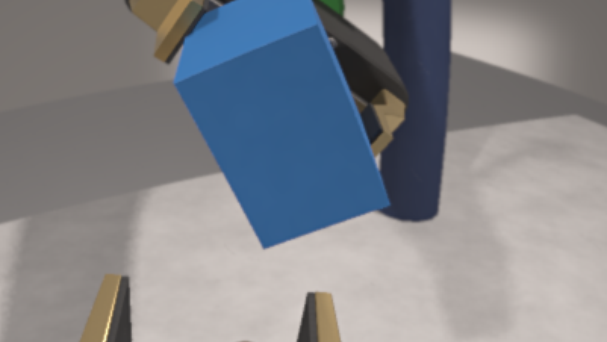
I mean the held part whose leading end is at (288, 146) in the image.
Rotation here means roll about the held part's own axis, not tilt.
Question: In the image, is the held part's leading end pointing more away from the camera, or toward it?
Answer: Toward

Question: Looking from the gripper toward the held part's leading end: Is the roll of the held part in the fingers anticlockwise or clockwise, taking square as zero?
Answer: Anticlockwise

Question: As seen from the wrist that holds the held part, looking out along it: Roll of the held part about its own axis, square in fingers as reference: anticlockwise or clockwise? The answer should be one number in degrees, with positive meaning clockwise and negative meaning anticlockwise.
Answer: -30.6

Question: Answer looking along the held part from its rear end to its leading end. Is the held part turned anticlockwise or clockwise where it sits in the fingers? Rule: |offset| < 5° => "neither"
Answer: Anticlockwise
